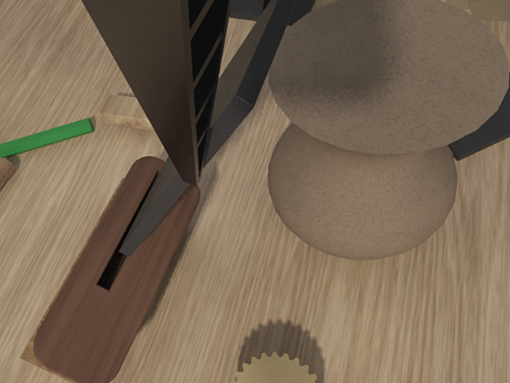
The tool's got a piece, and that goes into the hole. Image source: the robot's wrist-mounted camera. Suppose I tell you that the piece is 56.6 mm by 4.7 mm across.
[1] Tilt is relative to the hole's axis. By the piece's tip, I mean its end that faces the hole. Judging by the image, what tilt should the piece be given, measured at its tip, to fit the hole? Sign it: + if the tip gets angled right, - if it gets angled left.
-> 4.3°
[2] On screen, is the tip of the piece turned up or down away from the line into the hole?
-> down
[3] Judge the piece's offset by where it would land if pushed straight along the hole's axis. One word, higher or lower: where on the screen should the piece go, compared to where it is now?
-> lower
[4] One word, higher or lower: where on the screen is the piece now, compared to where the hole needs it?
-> higher
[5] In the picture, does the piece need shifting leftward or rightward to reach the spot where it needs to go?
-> It needs shifting leftward.
